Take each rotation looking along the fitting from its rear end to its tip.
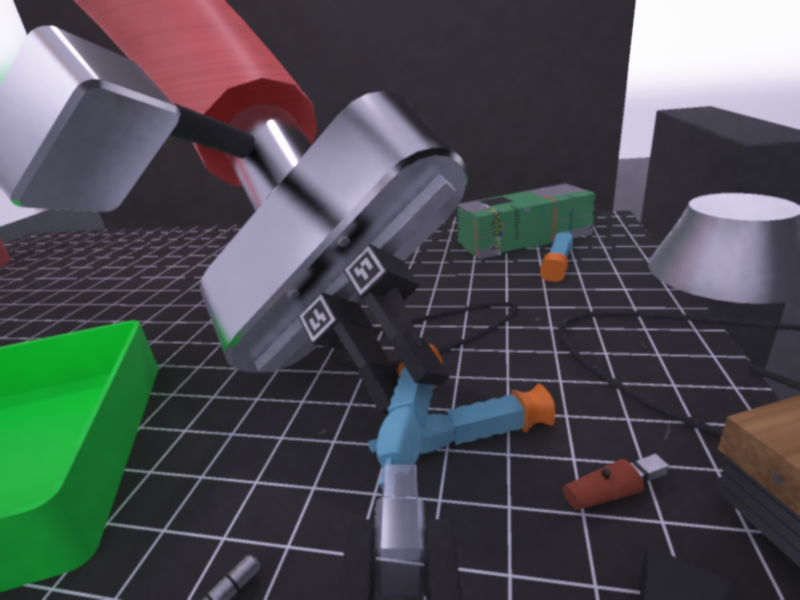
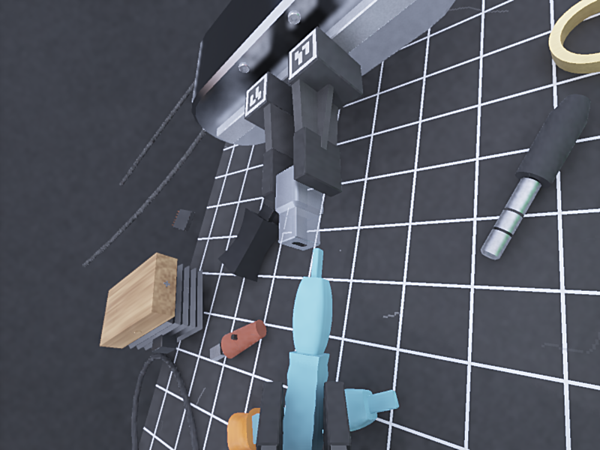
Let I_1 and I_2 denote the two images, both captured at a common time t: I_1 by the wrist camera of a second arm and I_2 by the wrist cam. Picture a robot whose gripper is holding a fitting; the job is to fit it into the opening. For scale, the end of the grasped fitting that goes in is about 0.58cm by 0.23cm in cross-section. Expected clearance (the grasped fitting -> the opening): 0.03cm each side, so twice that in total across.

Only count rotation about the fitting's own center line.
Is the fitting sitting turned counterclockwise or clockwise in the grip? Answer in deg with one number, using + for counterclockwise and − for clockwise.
22
